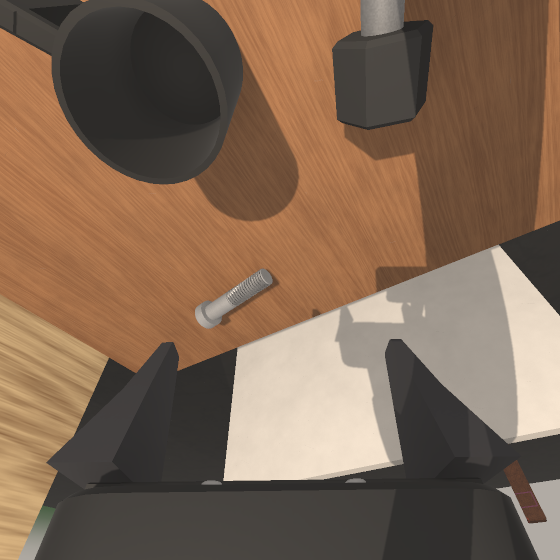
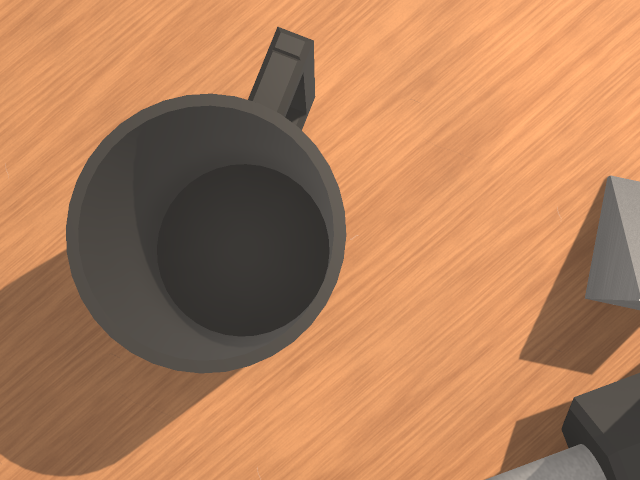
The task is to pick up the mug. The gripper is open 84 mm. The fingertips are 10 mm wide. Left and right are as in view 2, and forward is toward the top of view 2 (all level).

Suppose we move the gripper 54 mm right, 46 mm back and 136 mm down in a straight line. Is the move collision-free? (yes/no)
yes
